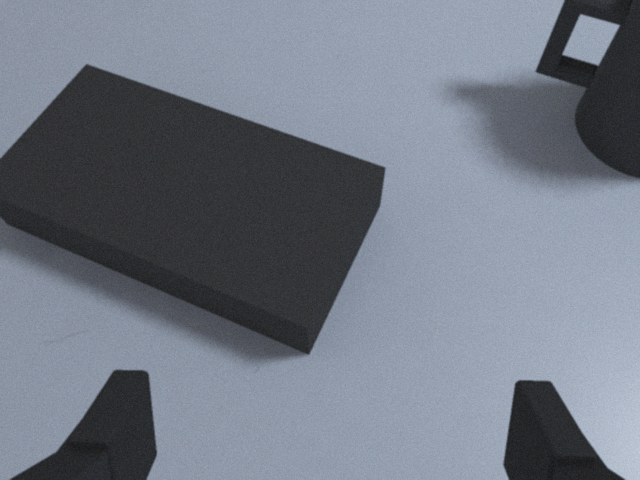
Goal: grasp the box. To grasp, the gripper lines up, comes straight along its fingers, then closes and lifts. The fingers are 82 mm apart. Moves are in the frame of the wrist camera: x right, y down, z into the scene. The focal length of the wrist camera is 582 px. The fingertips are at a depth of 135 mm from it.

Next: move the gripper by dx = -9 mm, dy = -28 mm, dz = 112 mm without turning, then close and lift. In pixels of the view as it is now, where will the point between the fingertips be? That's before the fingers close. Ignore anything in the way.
(303, 270)

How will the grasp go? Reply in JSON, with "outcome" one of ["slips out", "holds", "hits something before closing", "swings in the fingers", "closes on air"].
{"outcome": "hits something before closing"}

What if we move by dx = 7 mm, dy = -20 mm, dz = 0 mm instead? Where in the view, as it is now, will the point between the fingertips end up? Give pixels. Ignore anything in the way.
(361, 333)

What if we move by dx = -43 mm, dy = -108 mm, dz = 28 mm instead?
(174, 2)

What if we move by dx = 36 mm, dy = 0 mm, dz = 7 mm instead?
(477, 410)

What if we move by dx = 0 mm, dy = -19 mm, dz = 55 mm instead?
(326, 310)
